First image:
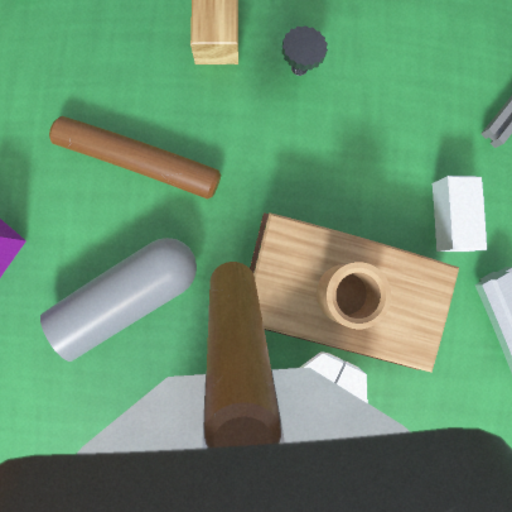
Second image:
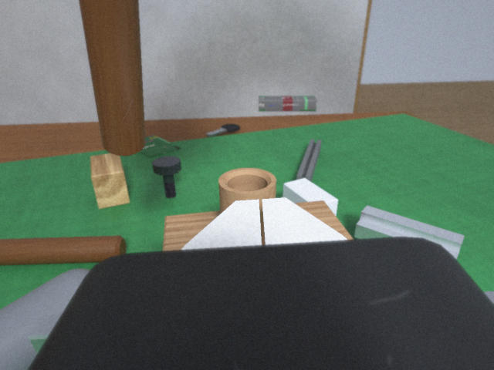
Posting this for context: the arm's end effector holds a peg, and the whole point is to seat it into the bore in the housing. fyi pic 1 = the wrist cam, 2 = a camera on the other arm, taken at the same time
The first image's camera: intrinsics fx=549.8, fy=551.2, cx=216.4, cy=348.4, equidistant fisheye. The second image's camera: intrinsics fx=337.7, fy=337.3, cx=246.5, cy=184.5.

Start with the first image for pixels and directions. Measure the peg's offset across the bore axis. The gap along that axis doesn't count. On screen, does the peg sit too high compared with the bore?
Yes
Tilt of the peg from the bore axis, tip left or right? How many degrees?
Left, 2 degrees
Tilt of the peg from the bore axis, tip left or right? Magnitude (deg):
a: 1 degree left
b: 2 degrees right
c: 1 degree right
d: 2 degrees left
d
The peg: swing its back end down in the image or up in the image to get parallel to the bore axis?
Up
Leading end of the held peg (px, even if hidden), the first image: (232, 281)
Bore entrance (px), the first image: (359, 295)
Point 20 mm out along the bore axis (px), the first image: (372, 297)
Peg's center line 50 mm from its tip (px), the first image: (237, 358)
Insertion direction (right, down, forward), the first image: [0.05, -0.12, 0.99]
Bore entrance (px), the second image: (247, 179)
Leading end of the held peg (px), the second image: (124, 146)
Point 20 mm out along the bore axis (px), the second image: (246, 132)
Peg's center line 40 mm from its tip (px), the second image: (112, 27)
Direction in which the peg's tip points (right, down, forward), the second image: [-0.17, 0.70, 0.69]
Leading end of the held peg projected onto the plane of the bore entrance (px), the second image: (134, 197)
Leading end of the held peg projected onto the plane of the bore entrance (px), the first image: (233, 281)
